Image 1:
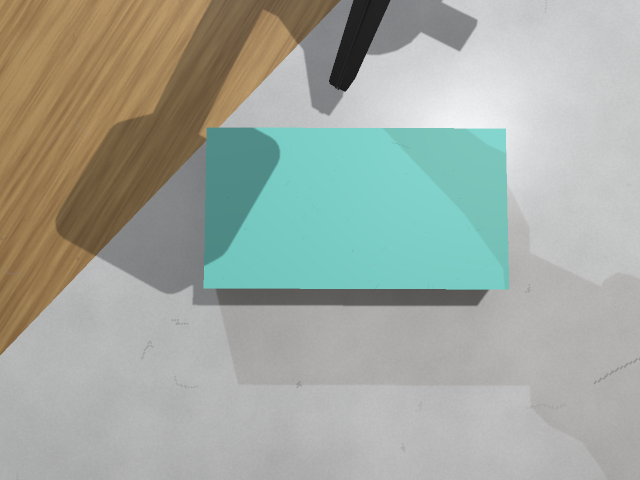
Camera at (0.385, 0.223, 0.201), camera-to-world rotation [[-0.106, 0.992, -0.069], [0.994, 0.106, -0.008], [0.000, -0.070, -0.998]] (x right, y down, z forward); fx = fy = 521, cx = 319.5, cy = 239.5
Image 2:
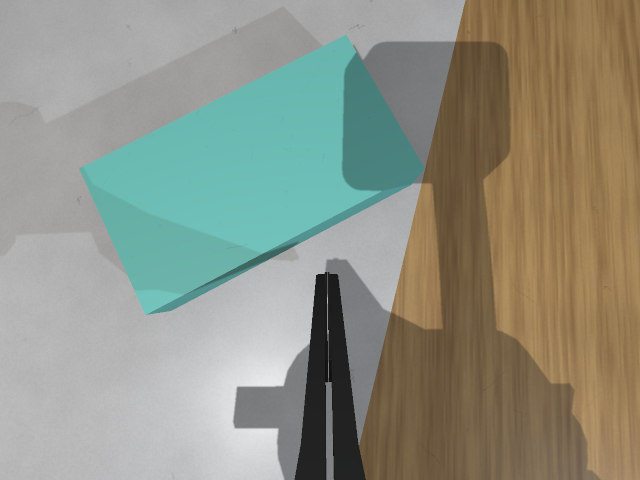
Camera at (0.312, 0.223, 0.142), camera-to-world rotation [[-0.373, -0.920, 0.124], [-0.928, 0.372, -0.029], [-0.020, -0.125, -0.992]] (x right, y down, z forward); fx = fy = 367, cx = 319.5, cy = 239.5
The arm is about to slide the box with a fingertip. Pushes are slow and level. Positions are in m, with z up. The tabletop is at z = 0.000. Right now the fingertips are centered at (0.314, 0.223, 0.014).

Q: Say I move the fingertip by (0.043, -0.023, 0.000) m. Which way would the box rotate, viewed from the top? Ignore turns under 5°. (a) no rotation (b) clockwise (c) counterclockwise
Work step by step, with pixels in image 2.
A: The push goes from (327, 282) to (341, 147).
In image 2, it goes mostly up.
The center of mass is at (255, 177).
The push's line passes right of the center of mass.
Pushing up, right of the center of mass, turns it counterclockwise.
Answer: c

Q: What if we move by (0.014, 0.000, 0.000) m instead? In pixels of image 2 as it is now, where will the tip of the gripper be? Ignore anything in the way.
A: (311, 246)
